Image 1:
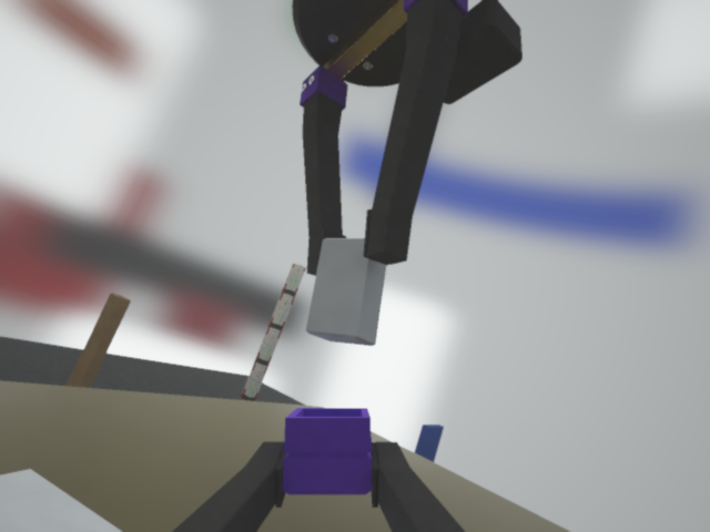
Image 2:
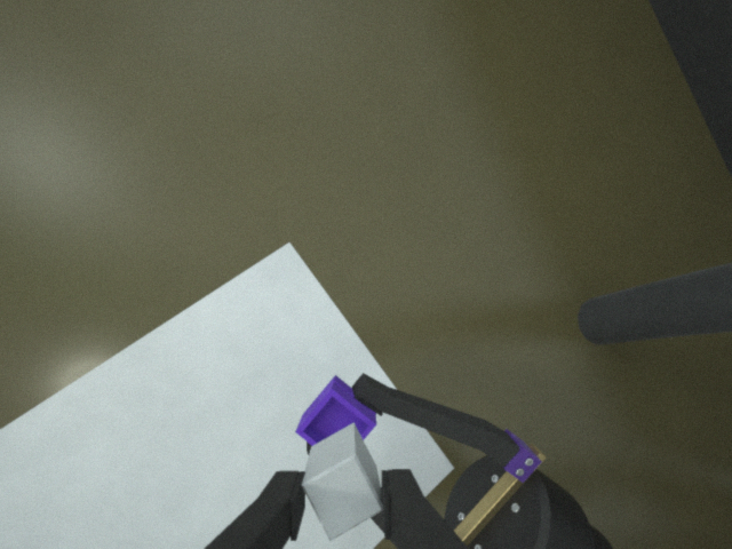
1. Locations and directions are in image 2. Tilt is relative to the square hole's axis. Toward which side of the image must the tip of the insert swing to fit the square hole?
Right
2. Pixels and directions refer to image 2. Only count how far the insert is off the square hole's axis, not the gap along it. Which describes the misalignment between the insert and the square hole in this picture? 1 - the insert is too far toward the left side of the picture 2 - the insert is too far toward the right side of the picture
2
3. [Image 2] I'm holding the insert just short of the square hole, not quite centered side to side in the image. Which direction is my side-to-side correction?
Leftward.
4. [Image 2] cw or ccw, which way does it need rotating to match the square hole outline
ccw
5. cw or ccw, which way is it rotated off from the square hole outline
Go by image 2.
cw
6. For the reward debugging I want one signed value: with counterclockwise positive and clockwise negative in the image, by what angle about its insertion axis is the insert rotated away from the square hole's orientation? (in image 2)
-22°
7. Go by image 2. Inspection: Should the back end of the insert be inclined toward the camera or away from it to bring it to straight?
The back end should be inclined 9° away from the camera.
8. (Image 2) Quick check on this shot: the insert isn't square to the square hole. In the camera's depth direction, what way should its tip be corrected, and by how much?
Toward the camera, 9°
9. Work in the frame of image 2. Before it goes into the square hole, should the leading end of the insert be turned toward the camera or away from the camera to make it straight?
toward
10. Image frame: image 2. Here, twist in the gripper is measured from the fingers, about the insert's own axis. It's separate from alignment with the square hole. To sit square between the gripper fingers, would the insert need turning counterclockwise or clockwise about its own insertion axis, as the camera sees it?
Clockwise
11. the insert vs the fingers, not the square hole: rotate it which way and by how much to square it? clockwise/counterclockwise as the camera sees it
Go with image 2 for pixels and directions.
clockwise, 28°
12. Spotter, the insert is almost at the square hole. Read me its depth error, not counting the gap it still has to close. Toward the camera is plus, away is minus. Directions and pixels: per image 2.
+1 mm
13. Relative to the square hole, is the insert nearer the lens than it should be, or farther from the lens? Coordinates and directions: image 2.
Nearer
